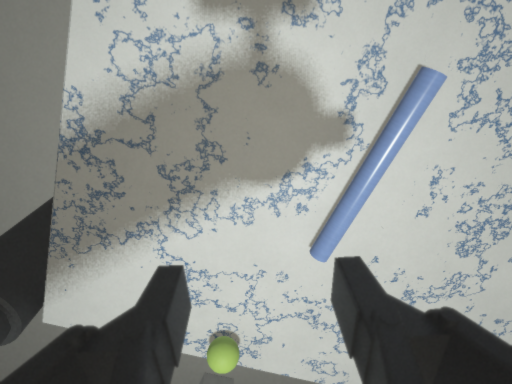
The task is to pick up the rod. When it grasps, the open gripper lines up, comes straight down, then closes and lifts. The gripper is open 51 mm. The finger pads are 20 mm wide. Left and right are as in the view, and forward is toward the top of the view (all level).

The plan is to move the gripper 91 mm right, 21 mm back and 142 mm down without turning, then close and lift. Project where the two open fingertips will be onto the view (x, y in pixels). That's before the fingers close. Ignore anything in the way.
(332, 178) and (393, 175)

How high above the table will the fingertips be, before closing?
6 mm

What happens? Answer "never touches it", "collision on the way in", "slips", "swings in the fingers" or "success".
success

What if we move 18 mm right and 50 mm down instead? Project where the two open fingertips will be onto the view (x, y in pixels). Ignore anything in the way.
(242, 213) and (341, 208)

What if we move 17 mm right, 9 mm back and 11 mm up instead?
(236, 330) and (388, 323)

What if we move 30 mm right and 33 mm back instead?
(270, 346) and (396, 340)

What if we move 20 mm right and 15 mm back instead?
(245, 316) and (380, 309)

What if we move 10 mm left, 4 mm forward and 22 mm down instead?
(172, 240) and (295, 234)

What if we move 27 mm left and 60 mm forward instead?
(57, 113) and (254, 104)

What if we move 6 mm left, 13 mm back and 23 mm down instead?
(187, 269) and (302, 264)
